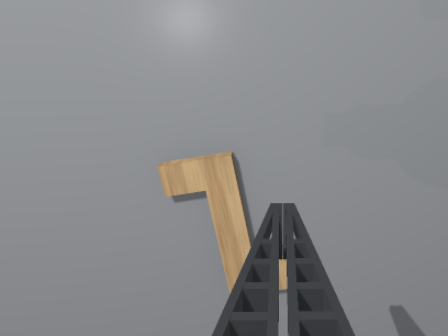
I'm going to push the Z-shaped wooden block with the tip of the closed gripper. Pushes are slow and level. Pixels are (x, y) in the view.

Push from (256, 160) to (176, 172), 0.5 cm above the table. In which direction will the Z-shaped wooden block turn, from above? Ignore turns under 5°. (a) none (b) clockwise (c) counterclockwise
c
